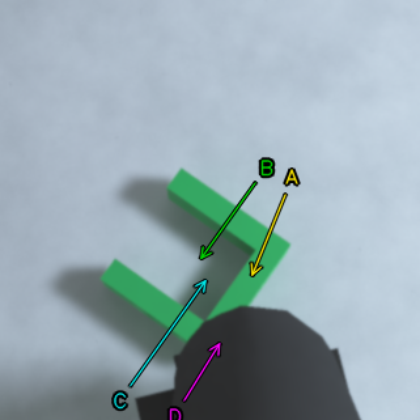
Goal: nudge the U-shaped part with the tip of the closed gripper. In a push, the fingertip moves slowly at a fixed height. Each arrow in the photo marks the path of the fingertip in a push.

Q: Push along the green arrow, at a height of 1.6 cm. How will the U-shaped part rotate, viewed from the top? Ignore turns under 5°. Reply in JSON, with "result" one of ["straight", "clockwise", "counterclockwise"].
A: {"result": "counterclockwise"}

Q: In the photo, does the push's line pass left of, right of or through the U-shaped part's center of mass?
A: Left of it

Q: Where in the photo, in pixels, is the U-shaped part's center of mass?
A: (206, 273)

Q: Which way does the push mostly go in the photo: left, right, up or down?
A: down
